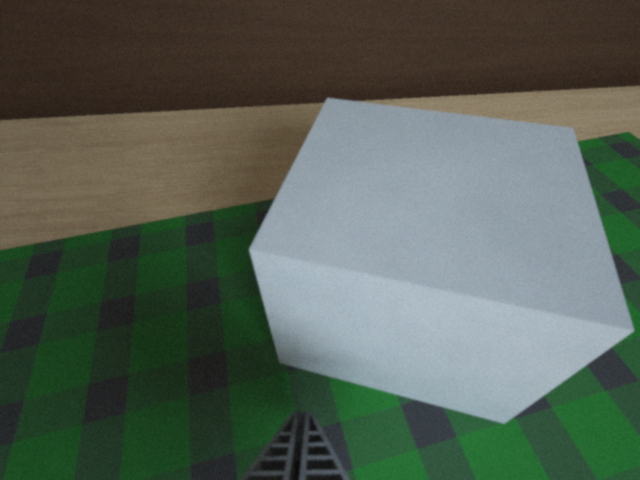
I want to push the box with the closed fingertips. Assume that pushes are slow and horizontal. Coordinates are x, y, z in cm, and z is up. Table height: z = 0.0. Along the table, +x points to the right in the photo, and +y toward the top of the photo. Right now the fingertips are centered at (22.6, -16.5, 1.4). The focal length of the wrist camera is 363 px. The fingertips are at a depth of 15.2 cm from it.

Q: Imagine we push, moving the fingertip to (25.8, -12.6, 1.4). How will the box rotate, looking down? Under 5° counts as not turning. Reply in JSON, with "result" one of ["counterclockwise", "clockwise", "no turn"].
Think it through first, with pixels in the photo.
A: The push goes from (302, 426) to (369, 338).
In the photo, it goes mostly up.
The center of mass is at (413, 255). Projected to the push's height, it's at (402, 293).
The push's line passes through the center of mass.
Pushing up, through the center of mass, slides it with almost no turn.
Answer: {"result": "no turn"}
